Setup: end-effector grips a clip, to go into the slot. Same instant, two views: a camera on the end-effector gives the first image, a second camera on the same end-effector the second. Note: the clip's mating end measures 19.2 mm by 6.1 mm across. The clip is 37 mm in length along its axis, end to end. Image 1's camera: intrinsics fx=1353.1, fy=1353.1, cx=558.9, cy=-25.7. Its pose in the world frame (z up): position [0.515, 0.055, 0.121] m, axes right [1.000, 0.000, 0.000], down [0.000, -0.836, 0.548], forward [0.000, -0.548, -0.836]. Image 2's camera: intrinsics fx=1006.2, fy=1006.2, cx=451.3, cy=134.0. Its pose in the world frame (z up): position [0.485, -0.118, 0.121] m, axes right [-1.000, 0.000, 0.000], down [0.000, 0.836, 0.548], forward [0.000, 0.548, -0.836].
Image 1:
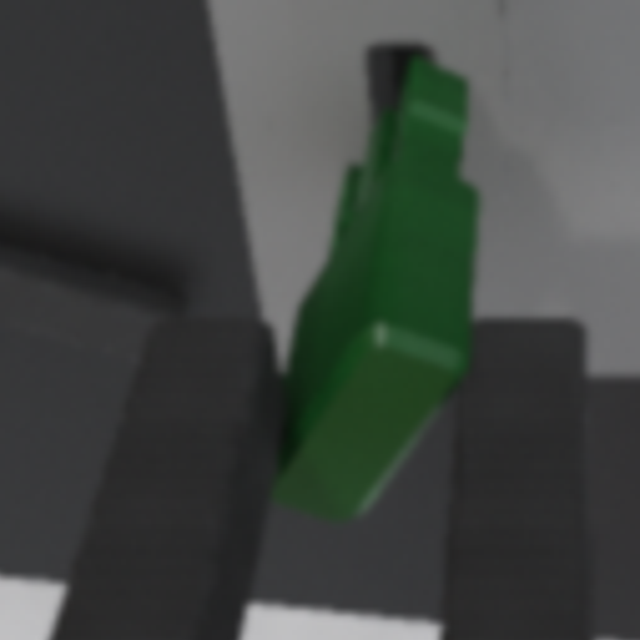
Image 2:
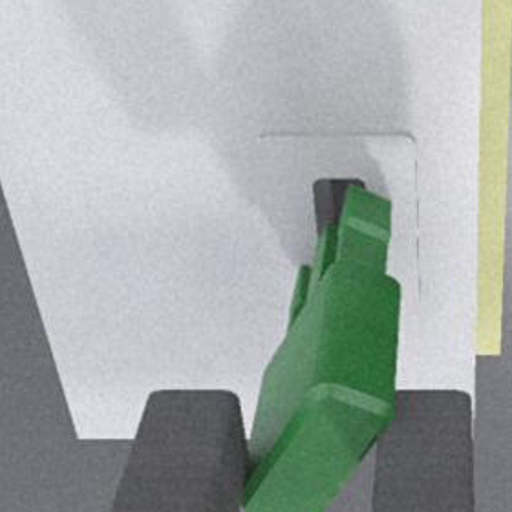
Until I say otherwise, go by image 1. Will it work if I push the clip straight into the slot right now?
Not yet. Turn the clip 29° counterclockwise, as seen from its tail end. Then slide it straight in.

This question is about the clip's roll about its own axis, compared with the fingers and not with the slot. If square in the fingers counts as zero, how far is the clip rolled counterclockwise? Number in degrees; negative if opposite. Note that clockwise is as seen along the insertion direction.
-29

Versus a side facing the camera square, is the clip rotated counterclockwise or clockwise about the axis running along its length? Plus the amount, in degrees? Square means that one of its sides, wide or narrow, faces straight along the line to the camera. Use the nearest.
19° clockwise

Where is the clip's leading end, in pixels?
(405, 127)

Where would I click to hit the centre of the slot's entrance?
(406, 124)

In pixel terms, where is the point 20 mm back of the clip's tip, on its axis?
(383, 273)

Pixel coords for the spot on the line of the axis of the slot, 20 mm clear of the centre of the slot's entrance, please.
(384, 270)

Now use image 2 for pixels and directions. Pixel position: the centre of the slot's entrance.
(343, 238)

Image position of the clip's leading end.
(343, 237)

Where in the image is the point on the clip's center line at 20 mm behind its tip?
(328, 345)

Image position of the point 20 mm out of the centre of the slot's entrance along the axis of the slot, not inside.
(328, 346)

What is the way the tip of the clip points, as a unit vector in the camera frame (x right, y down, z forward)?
[0.00, -0.55, 0.84]

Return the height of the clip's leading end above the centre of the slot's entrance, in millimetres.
0

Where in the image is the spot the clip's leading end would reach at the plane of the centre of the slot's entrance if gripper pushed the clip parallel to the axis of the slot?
(343, 237)

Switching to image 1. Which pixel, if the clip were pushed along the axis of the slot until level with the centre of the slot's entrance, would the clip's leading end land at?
(405, 126)
